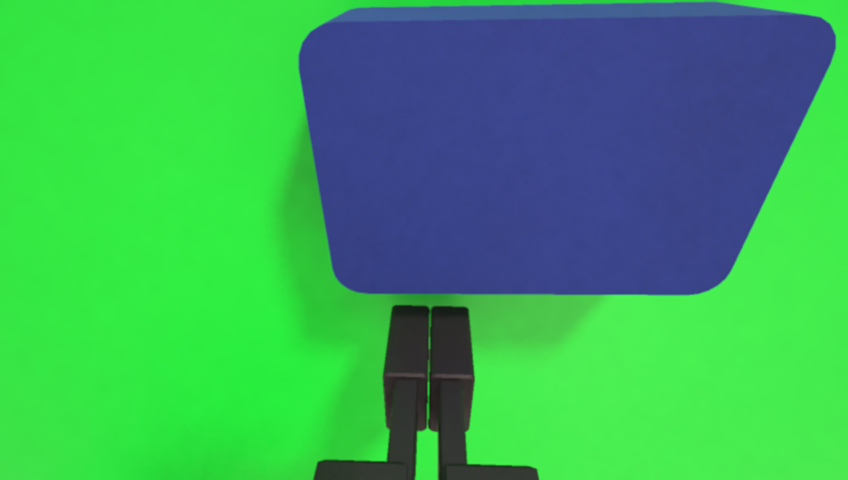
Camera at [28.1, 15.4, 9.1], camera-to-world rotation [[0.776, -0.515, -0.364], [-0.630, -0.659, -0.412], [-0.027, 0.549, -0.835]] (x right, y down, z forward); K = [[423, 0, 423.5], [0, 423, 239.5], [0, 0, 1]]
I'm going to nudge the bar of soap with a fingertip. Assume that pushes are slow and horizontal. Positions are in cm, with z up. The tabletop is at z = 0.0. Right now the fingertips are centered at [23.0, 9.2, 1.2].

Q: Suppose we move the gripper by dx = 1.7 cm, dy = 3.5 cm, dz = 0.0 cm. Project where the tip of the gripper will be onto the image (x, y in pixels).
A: [389, 204]

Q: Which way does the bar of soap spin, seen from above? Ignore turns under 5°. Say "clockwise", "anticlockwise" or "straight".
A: clockwise
